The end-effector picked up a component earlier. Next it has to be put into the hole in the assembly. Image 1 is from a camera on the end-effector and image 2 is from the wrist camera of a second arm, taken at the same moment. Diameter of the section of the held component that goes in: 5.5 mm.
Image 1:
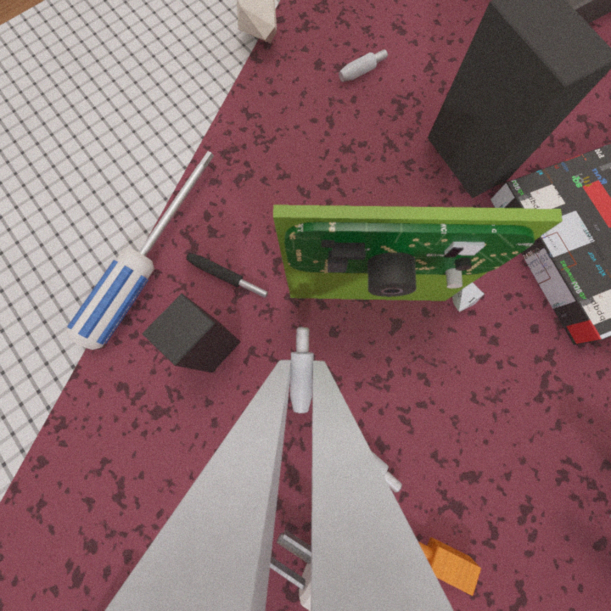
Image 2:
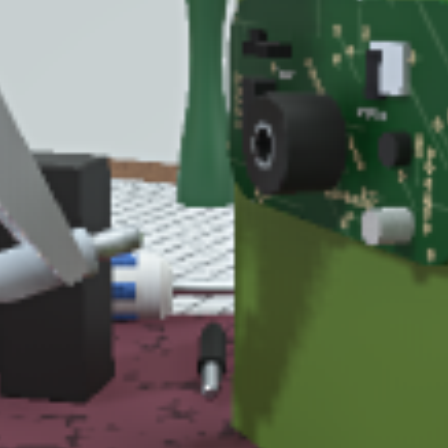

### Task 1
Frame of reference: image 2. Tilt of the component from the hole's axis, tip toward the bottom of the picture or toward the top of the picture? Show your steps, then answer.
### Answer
Tip at (139, 235)
20 mm back along its center line: (46, 264)
If it were straight, that would be at (43, 243)
The difference has a component of 21.5 px toward the bottom of the picture
At about 5.15 px/mm, that's 21.5 / 5.15 = 4.2 mm
Its rear end leans asin(4.2 / 20) = 12° that way, so its tip points toward the top of the picture
Final answer: up
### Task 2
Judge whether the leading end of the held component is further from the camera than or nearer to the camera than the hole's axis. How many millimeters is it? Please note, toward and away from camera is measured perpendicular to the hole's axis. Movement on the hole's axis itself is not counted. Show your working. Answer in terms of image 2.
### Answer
Image 2: tip at (139, 235), hole at (263, 145)
Image 1: tip at (302, 327), hole at (391, 291)
Let g be the gap along the axis, d the offset away from image 2's camera, and s the offset downward in image 2
s ≈ 15.1 mm
In image 2 it looks 26.3 mm out along the axis: 0.89 g + 0.45 d - 0.02 s = 26.3
In image 1 it looks -37.8 mm across the axis (right is positive): -1.0 d - 0.03 s = -37.8
Solving: g = 11.0 mm, d = 37.3 mm
Final answer: further, 37.3 mm
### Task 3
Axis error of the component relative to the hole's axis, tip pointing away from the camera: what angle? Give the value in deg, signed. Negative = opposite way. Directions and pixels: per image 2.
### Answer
-3
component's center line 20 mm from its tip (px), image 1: (301, 374)
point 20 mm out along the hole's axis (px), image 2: (158, 150)
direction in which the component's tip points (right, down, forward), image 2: [0.87, -0.32, 0.39]
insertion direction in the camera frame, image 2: [0.88, -0.11, 0.46]
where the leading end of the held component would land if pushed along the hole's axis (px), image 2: (187, 230)
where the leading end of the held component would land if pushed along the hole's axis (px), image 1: (303, 303)
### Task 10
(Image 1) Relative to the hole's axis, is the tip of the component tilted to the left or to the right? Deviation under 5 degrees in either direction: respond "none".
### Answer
none
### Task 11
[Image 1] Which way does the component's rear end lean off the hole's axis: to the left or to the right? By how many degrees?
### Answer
left, 1 degree
